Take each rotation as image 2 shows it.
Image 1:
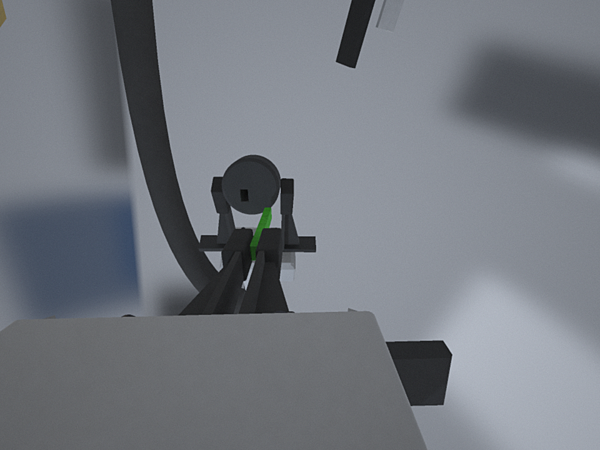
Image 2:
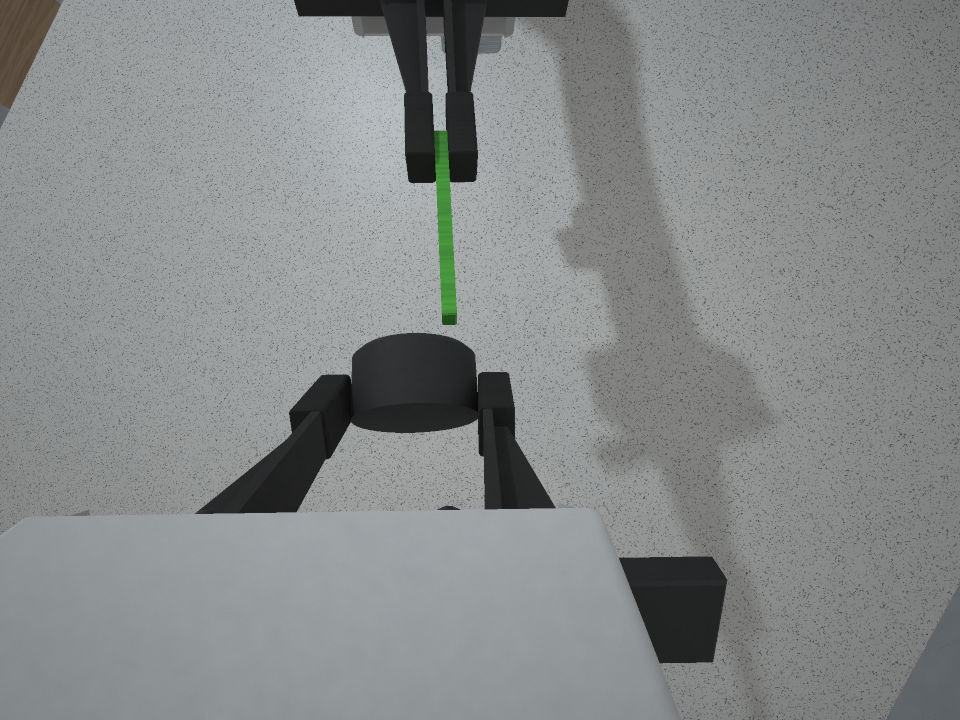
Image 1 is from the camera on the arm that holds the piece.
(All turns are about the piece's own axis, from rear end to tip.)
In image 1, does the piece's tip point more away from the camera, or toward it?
Away
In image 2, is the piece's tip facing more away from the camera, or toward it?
Toward
